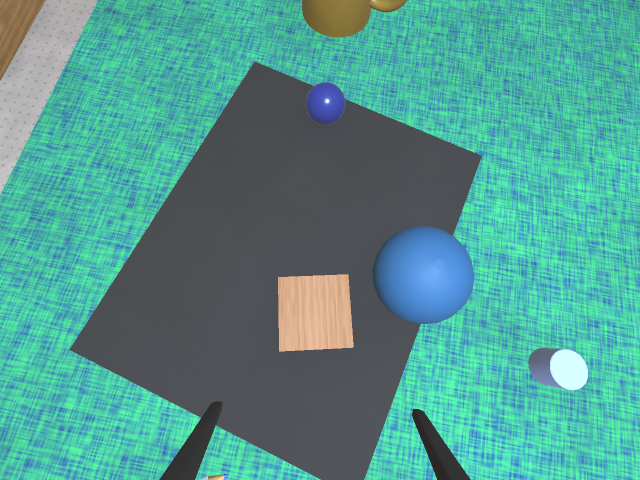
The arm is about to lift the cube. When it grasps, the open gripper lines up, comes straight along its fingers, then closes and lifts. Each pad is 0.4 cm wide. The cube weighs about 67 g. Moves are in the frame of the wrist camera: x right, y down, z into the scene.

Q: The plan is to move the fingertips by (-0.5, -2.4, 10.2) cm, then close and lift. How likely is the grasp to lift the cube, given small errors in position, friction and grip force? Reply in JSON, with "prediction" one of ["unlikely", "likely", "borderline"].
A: {"prediction": "likely"}

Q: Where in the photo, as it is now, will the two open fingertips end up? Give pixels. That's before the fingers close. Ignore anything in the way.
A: (257, 299) and (365, 304)

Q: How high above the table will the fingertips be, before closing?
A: 4.0 cm

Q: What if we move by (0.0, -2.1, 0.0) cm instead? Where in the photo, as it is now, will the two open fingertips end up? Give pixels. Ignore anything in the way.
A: (222, 351) and (412, 359)

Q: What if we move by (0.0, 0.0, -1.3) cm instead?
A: (211, 424) and (422, 431)

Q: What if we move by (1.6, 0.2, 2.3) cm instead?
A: (271, 385) and (433, 392)

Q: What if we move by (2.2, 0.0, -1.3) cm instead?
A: (273, 423) and (482, 431)

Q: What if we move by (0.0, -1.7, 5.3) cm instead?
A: (250, 327) and (386, 333)

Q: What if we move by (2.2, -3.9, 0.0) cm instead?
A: (279, 306) and (468, 315)

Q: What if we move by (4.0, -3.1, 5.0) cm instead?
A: (322, 302) and (460, 308)

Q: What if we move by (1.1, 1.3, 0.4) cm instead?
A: (253, 433) and (437, 440)
